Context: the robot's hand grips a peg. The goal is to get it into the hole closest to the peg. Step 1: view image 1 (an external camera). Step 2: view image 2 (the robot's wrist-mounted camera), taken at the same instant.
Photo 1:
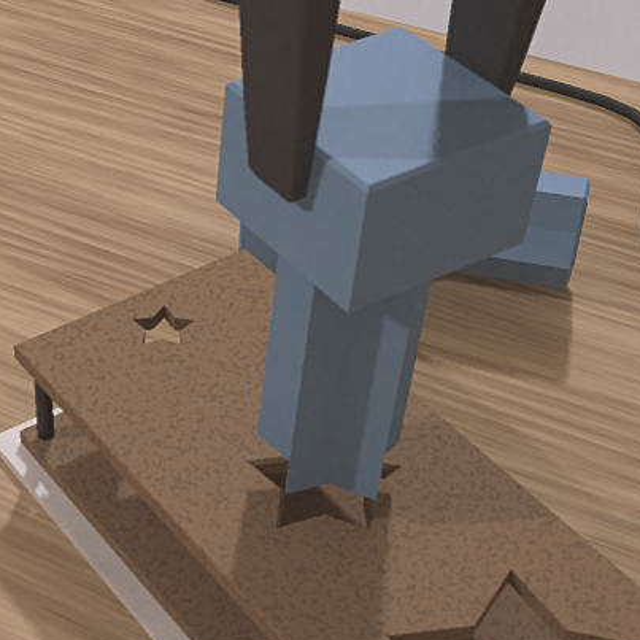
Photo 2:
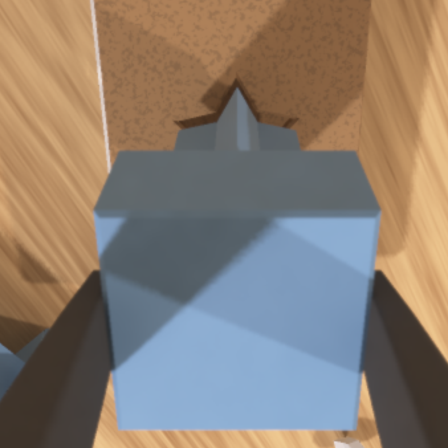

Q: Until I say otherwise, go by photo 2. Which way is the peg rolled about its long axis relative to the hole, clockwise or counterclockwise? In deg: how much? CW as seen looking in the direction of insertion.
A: 0°

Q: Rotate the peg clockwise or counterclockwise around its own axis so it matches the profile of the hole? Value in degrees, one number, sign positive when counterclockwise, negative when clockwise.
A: 0

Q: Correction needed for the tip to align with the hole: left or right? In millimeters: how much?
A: 0.1 mm right

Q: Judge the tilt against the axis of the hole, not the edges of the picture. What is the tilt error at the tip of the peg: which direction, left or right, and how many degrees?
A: Right, 3°

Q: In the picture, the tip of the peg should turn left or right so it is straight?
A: left
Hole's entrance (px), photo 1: (324, 481)
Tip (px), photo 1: (327, 458)
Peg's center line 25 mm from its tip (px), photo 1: (340, 380)
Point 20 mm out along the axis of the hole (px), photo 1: (331, 422)
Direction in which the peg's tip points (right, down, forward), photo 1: [0.03, 0.74, 0.68]
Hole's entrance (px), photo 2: (236, 139)
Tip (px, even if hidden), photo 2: (237, 147)
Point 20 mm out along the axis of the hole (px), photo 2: (239, 161)
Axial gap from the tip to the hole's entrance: 8.1 mm
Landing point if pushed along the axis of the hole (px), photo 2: (236, 138)
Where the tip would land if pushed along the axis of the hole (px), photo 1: (324, 481)

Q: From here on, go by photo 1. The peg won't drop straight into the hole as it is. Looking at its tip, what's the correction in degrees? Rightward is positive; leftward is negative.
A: +2°

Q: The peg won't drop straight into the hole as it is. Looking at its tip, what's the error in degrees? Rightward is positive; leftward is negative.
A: -2°
